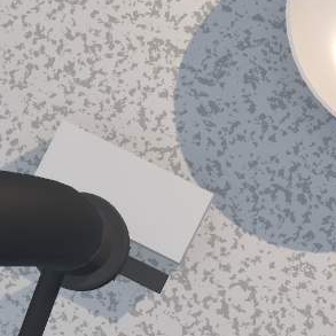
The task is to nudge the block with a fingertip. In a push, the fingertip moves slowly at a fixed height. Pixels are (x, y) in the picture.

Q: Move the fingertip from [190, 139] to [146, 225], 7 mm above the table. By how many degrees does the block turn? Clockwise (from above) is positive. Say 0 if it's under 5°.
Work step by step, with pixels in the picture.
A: In the picture, it goes mostly down.
The center of mass is at [122, 193].
The push's line passes right of the center of mass.
Pushing down, right of the center of mass, turns it clockwise.
Answer: 33
